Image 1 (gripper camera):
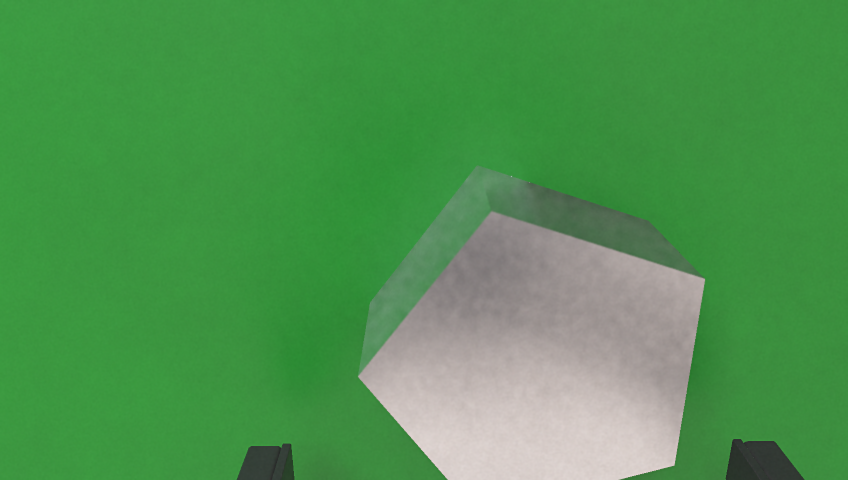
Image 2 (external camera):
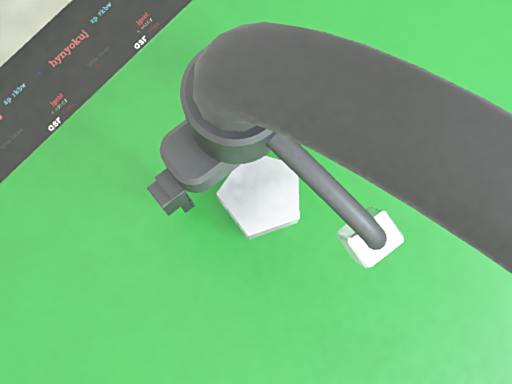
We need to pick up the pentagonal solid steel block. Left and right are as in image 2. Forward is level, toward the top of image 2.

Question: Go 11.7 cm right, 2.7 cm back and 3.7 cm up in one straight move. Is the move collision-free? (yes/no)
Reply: no
